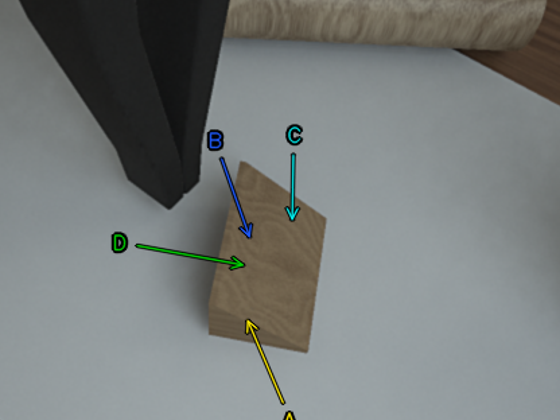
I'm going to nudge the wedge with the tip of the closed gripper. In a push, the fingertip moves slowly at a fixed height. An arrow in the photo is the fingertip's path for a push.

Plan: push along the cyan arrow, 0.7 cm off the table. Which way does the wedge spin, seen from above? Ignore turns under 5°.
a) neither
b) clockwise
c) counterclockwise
b
